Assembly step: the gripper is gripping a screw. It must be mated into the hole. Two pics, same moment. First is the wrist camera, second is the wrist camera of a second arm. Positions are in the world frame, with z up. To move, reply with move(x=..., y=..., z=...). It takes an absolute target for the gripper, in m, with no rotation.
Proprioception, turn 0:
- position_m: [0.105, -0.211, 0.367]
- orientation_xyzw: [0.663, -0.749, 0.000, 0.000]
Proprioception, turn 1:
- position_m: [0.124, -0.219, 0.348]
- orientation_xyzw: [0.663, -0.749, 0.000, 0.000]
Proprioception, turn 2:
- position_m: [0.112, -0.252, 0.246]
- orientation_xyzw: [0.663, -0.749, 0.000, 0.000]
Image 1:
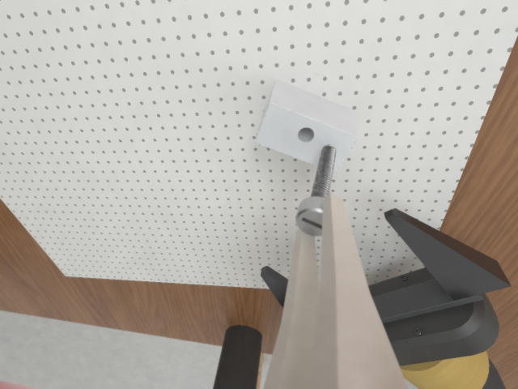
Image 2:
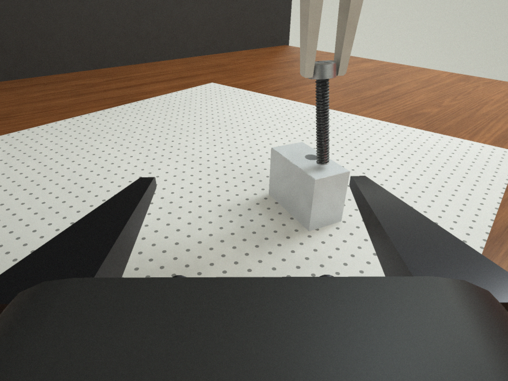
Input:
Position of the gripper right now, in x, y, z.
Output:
[0.112, -0.252, 0.246]
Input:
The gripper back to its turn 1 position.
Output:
move(x=0.124, y=-0.219, z=0.348)
